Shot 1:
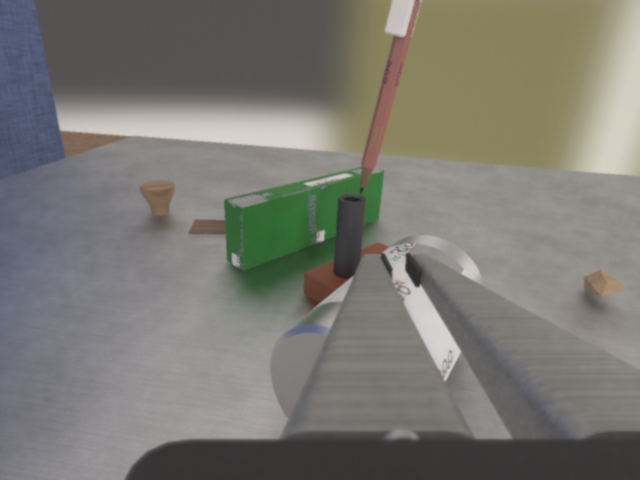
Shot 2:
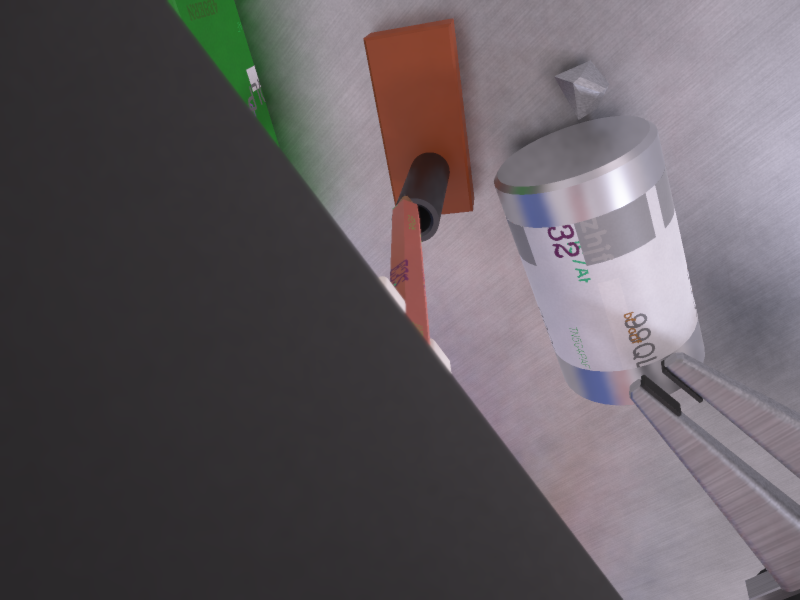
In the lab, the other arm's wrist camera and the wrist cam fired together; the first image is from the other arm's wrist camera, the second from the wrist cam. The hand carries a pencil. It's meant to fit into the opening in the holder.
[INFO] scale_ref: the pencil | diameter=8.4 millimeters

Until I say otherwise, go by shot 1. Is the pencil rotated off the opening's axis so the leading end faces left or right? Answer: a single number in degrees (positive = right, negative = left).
-9

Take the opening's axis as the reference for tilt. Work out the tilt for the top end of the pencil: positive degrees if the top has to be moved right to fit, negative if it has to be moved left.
-9°

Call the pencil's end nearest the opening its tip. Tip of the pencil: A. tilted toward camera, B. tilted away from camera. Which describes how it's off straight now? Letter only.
B

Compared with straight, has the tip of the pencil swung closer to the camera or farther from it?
farther

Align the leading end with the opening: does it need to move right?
No

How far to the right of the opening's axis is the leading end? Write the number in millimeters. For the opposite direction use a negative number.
+4.6

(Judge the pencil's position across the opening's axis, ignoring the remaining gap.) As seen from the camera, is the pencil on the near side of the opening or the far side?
far

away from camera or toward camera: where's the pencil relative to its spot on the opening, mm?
away from camera, 8.1 mm
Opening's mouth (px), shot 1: (352, 198)
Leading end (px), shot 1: (360, 194)
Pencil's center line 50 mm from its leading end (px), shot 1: (383, 106)
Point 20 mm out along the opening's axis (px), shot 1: (355, 163)
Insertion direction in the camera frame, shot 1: [-0.05, 0.91, 0.41]
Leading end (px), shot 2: (405, 195)
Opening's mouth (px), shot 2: (415, 220)
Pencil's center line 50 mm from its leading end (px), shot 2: (407, 256)
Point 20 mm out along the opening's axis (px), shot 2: (407, 248)
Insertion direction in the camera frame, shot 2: [0.14, -0.53, 0.84]
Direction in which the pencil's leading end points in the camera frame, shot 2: [0.00, -0.46, 0.89]
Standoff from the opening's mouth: 0.2 mm
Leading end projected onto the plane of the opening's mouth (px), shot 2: (405, 195)
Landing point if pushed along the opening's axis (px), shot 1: (360, 194)
